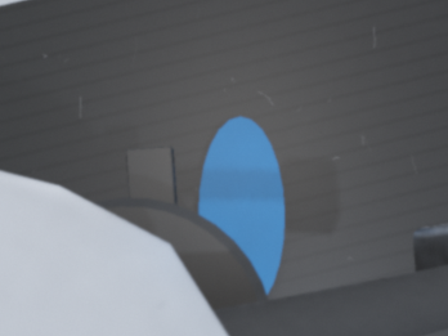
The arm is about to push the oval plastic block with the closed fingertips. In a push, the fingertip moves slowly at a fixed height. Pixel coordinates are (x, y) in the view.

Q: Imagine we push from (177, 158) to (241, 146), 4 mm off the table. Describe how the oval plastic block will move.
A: It slides, and turns clockwise by about 20° (seen from above).
